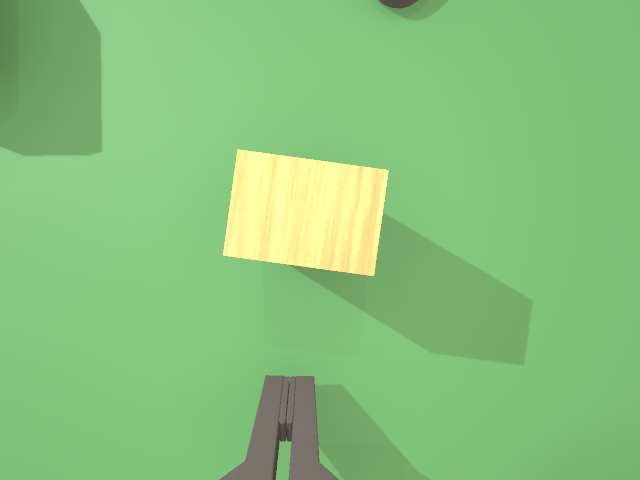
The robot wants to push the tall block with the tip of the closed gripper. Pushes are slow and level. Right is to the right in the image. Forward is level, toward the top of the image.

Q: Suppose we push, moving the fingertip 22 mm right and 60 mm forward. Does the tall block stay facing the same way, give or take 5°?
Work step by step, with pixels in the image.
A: The push goes from (290, 385) to (353, 210).
In the image, it goes mostly up.
The center of mass is at (309, 219). Projected to the push's height, it's at (310, 223).
The push's line passes right of the center of mass.
Pushing up, right of the center of mass, turns it counterclockwise.
Answer: No

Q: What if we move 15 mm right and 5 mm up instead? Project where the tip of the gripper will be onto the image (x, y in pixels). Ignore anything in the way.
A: (334, 390)

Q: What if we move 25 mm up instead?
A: (283, 418)

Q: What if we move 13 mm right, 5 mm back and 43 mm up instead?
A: (331, 471)
